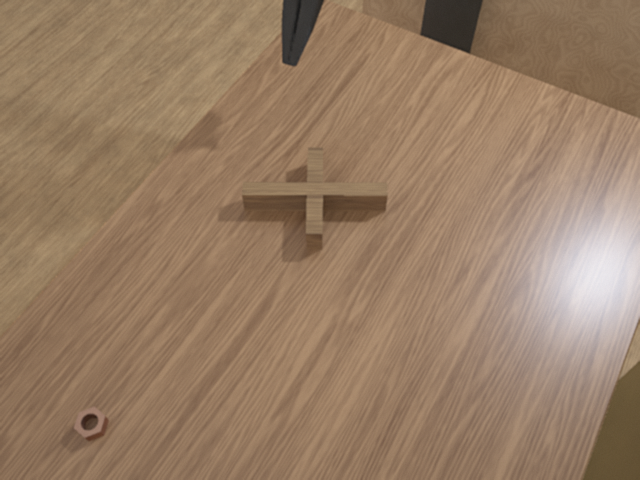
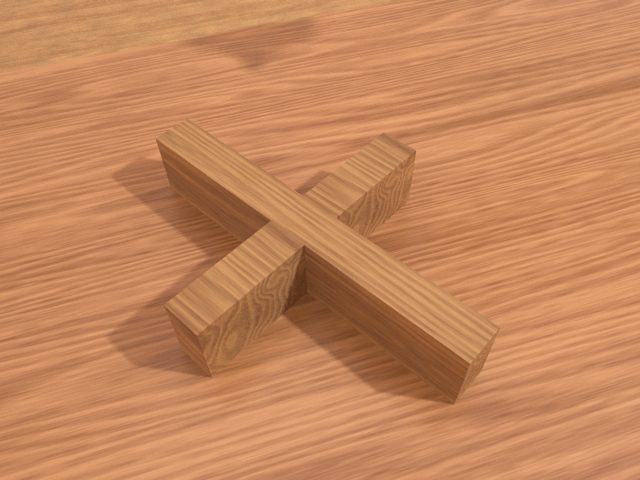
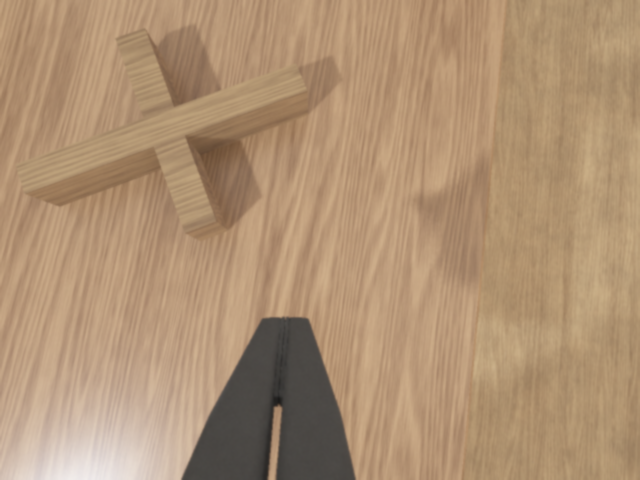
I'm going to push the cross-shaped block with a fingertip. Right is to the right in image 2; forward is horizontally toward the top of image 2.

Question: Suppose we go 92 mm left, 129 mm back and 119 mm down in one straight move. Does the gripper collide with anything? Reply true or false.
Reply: true
